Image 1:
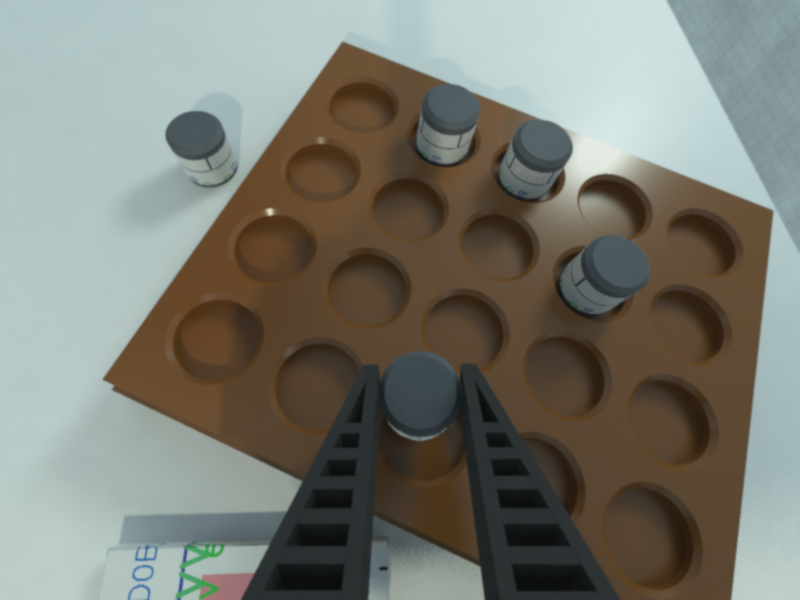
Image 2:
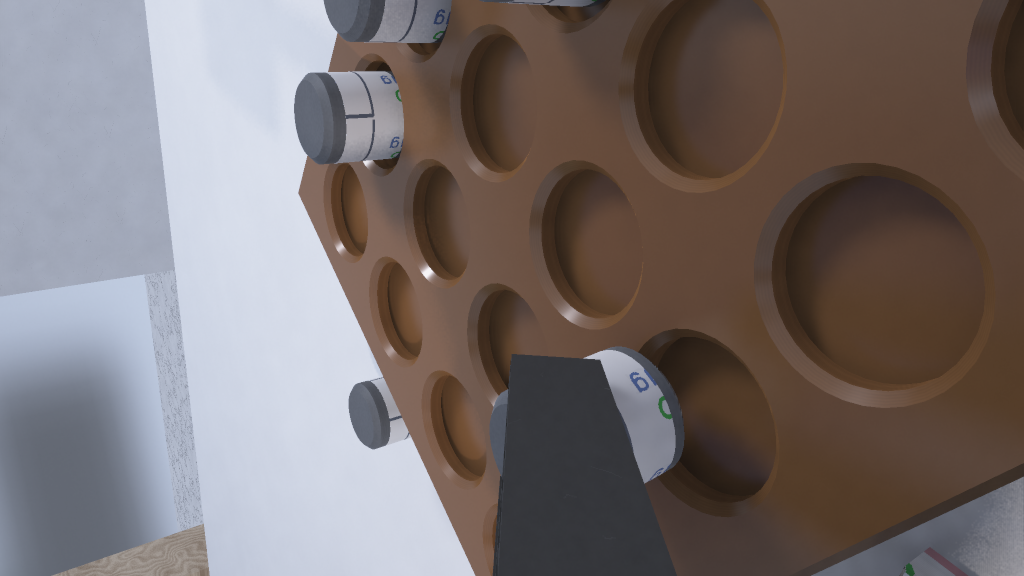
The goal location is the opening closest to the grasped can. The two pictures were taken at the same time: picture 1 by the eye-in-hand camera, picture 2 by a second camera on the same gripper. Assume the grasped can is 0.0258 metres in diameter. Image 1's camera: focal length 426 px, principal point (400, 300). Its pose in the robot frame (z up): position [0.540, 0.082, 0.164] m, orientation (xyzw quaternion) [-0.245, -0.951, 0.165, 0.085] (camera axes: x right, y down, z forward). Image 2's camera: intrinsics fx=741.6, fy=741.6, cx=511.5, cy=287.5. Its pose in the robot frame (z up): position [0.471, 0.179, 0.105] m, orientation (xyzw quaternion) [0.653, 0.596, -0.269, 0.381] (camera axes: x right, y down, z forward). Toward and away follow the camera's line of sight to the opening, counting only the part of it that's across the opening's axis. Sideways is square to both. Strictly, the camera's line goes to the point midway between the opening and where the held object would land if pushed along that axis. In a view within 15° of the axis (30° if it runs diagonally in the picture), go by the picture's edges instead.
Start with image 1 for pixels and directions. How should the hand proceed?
Tilt the grasped can's back end 6° right, pivoting on its leading end. Move the grasped can 2.5 mm right and 10.1 mm down in the image. Then guide it straight in.
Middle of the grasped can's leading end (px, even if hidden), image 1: (418, 403)
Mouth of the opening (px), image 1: (424, 433)
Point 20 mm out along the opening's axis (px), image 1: (433, 429)
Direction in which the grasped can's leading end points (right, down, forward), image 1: [0.03, 0.36, 0.93]
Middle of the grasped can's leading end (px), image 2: (642, 405)
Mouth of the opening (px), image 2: (695, 422)
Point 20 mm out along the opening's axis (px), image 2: (618, 454)
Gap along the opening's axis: 3.5 mm
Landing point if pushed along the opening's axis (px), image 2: (654, 401)
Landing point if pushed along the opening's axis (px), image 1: (417, 405)
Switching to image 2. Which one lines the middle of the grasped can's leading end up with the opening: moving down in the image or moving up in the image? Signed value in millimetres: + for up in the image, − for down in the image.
-6.6
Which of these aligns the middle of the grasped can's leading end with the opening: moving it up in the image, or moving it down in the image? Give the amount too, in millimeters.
Down, 6.6 mm
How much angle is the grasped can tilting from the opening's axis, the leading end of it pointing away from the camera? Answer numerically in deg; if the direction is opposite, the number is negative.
-5
